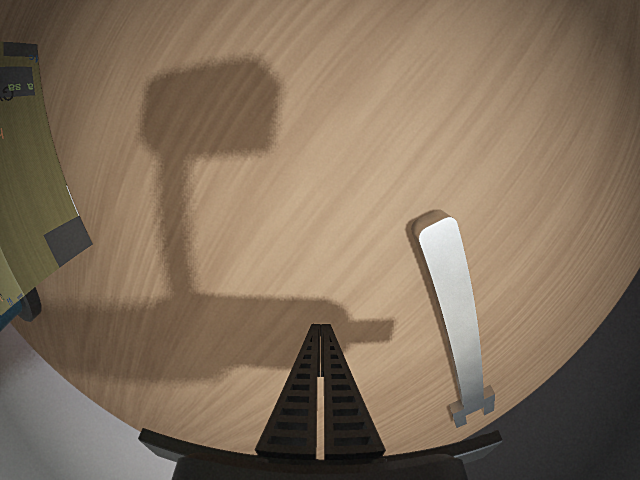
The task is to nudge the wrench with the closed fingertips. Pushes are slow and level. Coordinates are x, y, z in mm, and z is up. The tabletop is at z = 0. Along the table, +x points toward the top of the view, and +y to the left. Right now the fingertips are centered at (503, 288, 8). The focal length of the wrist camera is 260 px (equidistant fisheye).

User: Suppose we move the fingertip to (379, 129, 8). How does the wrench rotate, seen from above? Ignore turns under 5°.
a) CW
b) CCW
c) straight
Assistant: b
